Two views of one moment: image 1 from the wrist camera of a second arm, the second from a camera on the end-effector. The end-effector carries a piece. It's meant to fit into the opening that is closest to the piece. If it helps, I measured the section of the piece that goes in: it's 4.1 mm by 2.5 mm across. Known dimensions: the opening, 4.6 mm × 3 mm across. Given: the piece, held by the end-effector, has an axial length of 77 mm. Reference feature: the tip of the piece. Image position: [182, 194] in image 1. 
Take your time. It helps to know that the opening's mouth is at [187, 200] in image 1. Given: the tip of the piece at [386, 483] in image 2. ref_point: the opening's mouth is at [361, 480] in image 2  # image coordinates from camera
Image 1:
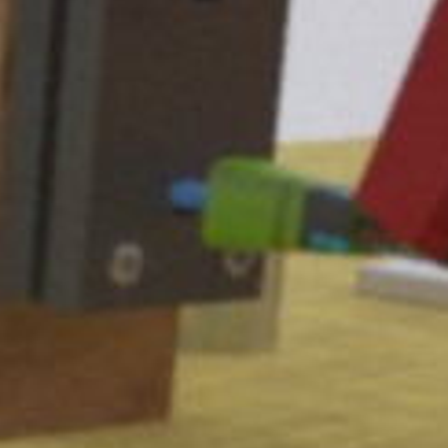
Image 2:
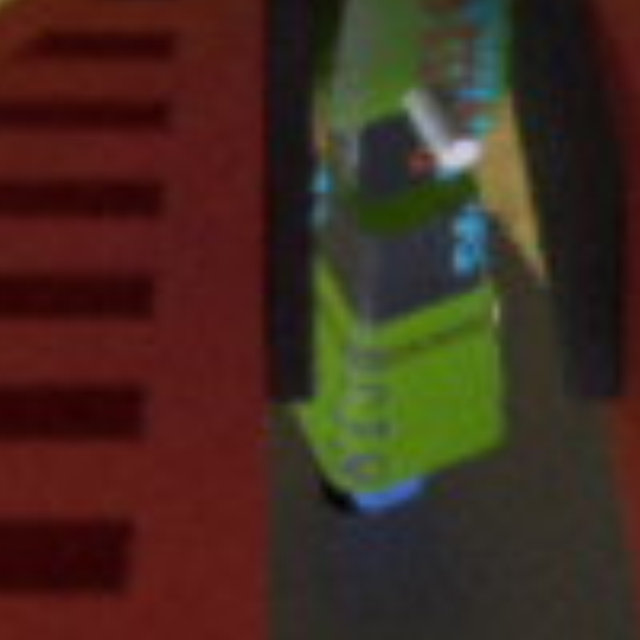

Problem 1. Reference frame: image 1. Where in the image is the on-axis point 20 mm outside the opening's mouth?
[330, 226]
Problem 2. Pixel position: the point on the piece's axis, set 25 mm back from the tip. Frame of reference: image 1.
[364, 226]
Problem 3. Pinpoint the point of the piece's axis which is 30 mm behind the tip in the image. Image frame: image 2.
[404, 113]
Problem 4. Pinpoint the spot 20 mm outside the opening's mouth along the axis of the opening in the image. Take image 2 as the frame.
[370, 245]
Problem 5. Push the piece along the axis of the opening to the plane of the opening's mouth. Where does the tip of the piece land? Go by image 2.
[386, 485]
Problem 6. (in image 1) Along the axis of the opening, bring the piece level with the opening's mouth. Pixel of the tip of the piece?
[181, 194]
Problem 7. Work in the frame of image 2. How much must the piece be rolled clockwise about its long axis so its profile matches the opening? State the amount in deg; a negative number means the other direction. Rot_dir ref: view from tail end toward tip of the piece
-3
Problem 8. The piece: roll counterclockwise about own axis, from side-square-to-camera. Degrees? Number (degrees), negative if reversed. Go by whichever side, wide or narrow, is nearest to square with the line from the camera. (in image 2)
28
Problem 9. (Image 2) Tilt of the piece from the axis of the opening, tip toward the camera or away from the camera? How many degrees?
0°
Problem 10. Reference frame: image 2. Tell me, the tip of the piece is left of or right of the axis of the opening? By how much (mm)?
right, 1 mm
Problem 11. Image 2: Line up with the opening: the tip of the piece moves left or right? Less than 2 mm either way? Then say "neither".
neither
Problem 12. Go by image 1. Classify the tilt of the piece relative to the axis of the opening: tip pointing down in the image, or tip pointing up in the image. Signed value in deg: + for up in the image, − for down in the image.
0
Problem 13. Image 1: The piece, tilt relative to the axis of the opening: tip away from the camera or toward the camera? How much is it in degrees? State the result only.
0°
